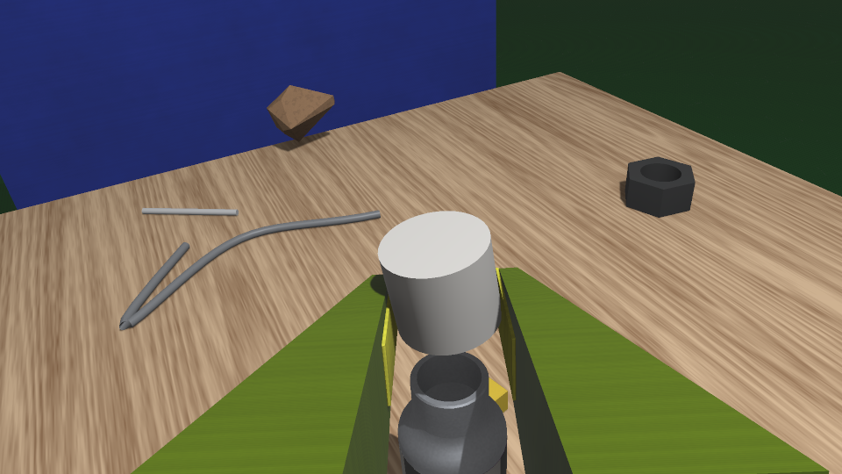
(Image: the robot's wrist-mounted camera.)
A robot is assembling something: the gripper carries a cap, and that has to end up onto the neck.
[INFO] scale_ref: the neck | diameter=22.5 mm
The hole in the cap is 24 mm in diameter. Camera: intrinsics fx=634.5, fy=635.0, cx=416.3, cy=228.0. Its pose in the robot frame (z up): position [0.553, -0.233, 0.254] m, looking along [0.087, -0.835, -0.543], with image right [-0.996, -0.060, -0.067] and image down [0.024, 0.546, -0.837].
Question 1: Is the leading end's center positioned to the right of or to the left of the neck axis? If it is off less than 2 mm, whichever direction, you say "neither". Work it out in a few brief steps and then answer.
Leading end at (449, 317), neck at (449, 376)
Gap along the axis ≈ 18.9 mm
Pushed straight on, it lands at (452, 367)
Its miss has a component of 3.4 px right
Scale that way ≈ 3.5 px/mm
Offset = 3.4 / 3.5 = 1.0 mm
Answer: neither
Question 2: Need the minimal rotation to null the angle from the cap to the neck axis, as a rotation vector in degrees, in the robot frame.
[1, -7, 0]
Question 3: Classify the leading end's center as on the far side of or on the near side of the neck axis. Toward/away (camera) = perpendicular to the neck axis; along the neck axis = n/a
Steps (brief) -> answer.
Leading end at (449, 317), neck at (449, 376)
Gap along the axis ≈ 18.9 mm
Pushed straight on, it lands at (452, 367)
Its miss has a component of 8.4 px to the far side
Scale that way ≈ 2.57 px/mm
Offset = 8.4 / 2.57 = 3.3 mm
Answer: far side
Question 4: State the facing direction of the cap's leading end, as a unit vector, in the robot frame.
[-0.12, -0.02, -0.99]
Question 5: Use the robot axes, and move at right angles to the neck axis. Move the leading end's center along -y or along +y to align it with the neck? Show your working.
Move right ≈ -1.0 mm, along [-1.00, -0.06, 0.00]
Move to the far side ≈ -3.3 mm, along [0.06, -1.00, 0.00]
y: -1.0 × -0.06 + -3.3 × -1.0 = 3.4 mm
Answer: +y
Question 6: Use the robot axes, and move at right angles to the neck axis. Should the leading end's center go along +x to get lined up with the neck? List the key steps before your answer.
Move right ≈ -1.0 mm, along [-1.00, -0.06, 0.00]
Move to the far side ≈ -3.3 mm, along [0.06, -1.00, 0.00]
x: -1.0 × -1.0 + -3.3 × 0.06 = 0.8 mm
Answer: yes
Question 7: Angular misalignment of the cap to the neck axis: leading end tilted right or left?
right
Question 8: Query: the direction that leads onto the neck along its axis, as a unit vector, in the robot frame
[0.00, 0.00, -1.00]
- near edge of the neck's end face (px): (450, 406)
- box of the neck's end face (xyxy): [411, 349, 487, 406]
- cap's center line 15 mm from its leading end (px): (440, 274)
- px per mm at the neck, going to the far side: 2.6
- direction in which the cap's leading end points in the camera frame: [0.18, 0.82, 0.54]
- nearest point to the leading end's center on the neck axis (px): (446, 326)
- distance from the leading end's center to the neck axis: 3.4 mm
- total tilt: 7°
